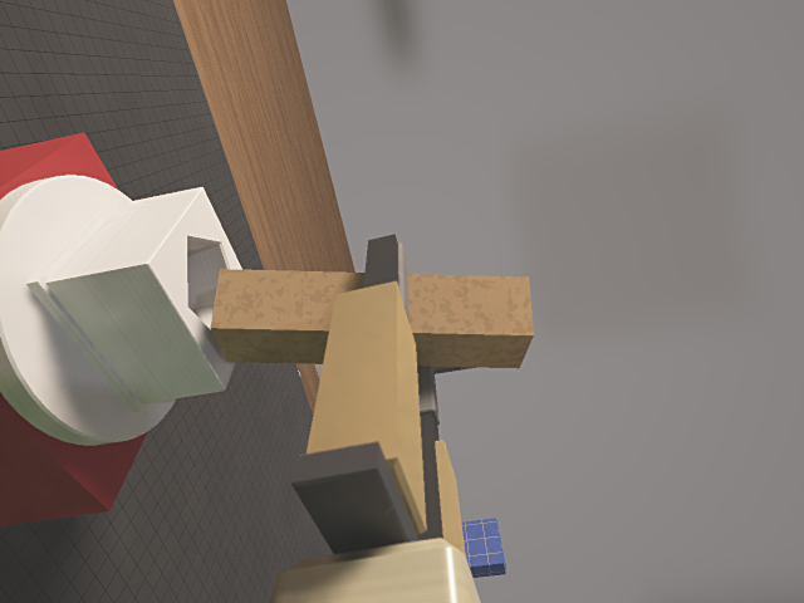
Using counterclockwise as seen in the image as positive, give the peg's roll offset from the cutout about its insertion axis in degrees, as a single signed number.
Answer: -4
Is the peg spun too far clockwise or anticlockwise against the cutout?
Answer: clockwise
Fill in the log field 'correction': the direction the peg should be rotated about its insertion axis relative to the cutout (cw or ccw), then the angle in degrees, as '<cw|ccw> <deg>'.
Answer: ccw 4
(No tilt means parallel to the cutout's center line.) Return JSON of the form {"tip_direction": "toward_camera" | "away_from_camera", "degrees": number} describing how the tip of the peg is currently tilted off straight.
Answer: {"tip_direction": "toward_camera", "degrees": 6}
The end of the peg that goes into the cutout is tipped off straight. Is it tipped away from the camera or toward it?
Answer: toward
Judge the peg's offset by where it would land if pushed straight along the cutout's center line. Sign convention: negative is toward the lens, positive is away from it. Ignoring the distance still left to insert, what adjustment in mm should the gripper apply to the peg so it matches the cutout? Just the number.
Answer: 5.5
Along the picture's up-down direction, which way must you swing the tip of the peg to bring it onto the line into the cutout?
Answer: Downward
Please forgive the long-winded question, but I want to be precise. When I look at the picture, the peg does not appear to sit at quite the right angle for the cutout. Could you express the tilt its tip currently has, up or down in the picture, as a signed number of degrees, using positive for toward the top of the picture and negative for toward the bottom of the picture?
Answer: +12°
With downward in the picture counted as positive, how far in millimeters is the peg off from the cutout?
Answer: +11.3 mm
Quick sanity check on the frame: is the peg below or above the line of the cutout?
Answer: Below
